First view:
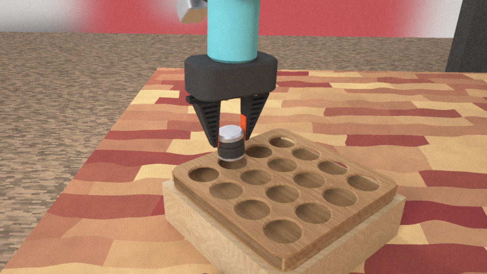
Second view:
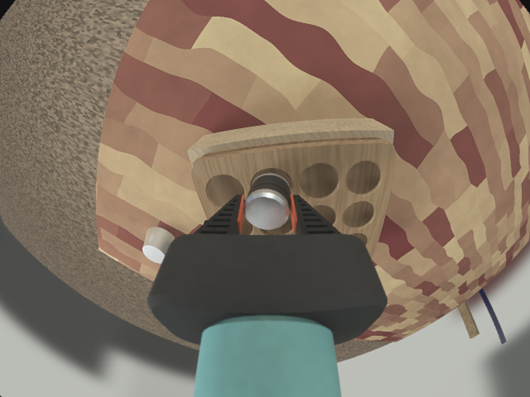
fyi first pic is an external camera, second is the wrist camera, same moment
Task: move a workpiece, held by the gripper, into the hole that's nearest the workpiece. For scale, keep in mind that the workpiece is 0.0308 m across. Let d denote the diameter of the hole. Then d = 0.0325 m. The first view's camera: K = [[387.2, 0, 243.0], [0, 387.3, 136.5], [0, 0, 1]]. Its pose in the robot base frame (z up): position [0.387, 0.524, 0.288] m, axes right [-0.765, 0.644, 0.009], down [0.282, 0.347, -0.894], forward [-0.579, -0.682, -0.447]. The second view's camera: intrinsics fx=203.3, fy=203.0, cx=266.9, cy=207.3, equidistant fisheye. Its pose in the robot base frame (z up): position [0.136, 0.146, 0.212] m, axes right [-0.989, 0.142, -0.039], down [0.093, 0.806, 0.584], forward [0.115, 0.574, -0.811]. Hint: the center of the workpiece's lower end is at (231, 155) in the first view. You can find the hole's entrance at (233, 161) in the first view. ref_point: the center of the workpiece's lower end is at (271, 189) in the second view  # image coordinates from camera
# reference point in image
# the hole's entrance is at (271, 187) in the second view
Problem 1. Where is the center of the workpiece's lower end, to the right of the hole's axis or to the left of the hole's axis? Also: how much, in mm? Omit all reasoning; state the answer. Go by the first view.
1.2 mm left

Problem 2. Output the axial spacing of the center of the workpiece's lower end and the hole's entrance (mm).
6.9

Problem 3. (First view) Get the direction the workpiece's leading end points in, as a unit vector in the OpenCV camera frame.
[0.07, 0.87, 0.49]

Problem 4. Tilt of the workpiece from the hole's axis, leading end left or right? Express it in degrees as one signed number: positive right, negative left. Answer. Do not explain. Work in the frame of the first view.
5

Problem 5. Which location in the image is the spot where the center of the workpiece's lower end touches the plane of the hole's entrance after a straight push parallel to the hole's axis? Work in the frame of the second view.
(271, 185)

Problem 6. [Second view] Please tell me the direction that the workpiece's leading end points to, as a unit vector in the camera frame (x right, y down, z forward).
[0.13, -0.58, 0.81]

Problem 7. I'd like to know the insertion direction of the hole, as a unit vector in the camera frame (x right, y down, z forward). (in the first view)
[-0.01, 0.89, 0.45]

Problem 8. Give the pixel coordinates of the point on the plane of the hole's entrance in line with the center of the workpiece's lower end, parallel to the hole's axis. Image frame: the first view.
(231, 160)

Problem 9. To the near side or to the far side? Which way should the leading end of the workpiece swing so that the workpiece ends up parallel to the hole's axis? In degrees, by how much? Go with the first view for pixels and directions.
3 deg to the near side

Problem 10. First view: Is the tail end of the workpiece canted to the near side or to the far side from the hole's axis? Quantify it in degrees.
3 deg to the near side

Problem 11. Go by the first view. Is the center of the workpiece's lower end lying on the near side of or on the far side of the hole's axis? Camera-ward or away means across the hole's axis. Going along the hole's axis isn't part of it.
Far side

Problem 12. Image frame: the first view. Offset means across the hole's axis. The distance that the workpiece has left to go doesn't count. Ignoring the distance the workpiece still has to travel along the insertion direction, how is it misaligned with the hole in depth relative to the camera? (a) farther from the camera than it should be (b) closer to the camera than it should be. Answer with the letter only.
a

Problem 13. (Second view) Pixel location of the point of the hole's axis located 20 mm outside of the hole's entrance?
(271, 201)

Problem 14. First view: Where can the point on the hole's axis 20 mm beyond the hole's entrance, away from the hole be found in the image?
(232, 145)

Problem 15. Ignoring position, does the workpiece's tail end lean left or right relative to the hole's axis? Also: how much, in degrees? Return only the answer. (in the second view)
5 deg left
